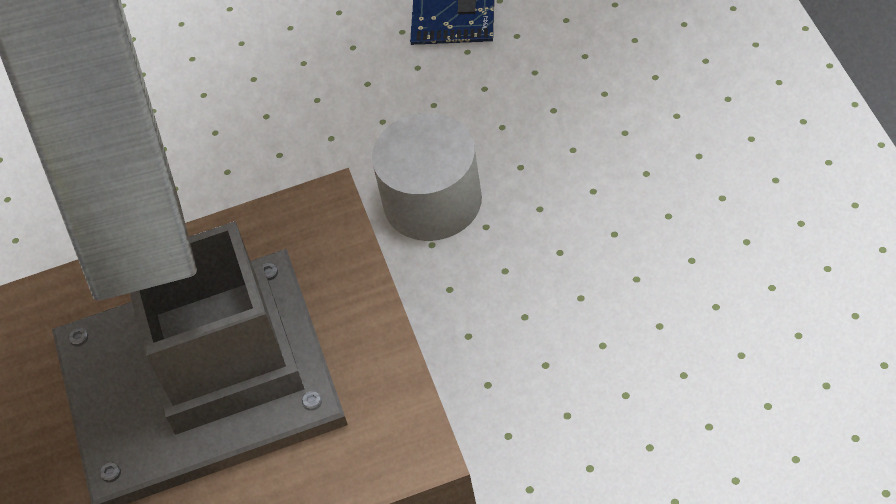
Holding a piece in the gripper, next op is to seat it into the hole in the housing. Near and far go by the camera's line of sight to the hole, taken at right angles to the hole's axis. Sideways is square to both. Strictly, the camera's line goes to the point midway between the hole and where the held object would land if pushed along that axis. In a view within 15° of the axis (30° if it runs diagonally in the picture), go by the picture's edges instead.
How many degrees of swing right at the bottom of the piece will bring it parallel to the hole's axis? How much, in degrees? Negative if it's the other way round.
5
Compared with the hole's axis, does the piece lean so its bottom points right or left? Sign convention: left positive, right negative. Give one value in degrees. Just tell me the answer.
5
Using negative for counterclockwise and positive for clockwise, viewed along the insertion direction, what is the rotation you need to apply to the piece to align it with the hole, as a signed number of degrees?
-2°
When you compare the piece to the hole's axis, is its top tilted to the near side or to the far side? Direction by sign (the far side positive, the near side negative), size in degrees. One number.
4
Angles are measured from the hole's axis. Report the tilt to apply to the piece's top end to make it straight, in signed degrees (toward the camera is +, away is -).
+4°
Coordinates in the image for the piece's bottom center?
[137, 250]
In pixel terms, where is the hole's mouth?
[191, 285]
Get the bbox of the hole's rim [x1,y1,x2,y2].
[131, 230, 253, 342]
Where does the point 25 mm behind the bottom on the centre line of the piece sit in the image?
[107, 160]
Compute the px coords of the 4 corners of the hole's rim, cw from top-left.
[131, 263], [227, 230], [253, 308], [153, 342]
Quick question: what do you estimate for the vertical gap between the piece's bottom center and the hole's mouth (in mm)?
17 mm
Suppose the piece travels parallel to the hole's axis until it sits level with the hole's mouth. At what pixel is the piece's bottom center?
[161, 298]
